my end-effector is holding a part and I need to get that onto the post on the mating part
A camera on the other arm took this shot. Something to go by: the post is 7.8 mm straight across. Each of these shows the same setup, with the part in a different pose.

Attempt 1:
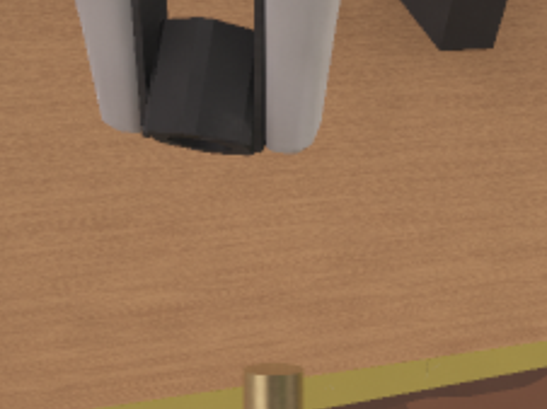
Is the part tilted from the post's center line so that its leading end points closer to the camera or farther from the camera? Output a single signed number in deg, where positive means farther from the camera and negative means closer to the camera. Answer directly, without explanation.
-6
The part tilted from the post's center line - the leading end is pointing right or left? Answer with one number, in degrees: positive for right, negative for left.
-9
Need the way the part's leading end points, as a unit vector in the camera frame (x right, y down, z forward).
[-0.16, 0.99, -0.02]
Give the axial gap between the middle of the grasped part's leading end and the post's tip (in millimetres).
28

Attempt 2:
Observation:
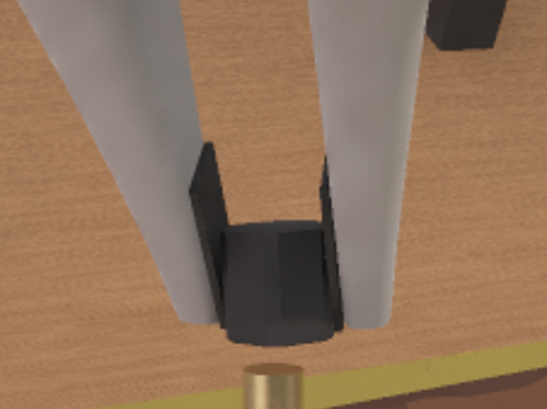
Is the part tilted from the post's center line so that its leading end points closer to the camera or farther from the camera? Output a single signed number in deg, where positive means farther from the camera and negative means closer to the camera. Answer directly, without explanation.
+3
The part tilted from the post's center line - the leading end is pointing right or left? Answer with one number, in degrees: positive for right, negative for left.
+3
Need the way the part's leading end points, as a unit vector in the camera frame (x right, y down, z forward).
[0.05, 0.99, 0.15]
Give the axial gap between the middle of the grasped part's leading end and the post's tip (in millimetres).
5

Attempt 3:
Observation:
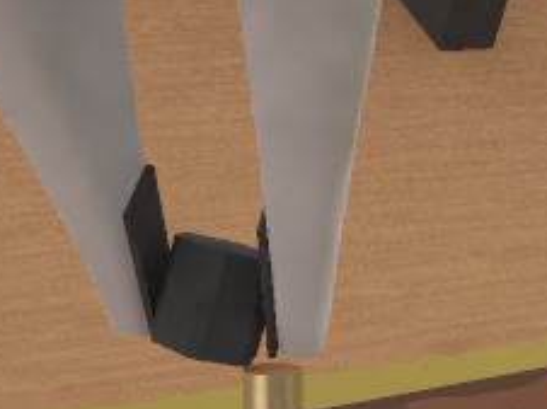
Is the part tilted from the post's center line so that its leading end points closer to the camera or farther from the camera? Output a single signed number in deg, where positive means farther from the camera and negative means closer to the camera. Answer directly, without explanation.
+2
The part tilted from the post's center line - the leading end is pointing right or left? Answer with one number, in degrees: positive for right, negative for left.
-14
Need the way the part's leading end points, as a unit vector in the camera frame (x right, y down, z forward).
[-0.25, 0.96, 0.12]
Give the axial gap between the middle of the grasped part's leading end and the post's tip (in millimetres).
2
